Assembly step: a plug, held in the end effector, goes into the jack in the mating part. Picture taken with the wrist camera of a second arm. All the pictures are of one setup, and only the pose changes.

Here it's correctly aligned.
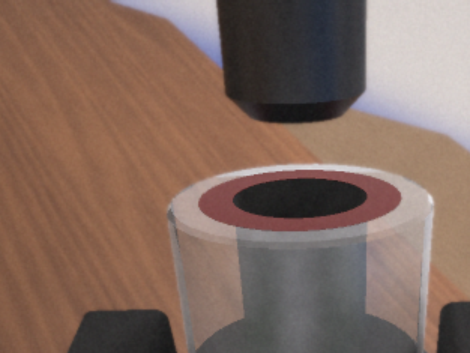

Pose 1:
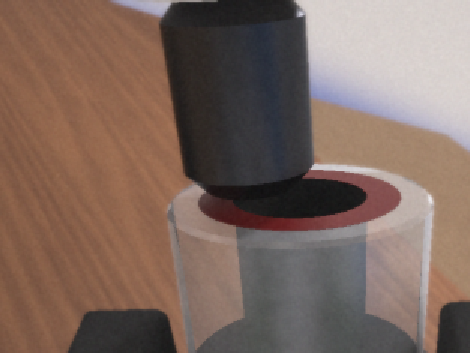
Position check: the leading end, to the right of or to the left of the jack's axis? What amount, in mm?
left, 4.1 mm
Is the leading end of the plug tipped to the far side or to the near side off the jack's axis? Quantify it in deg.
far side, 1.2°
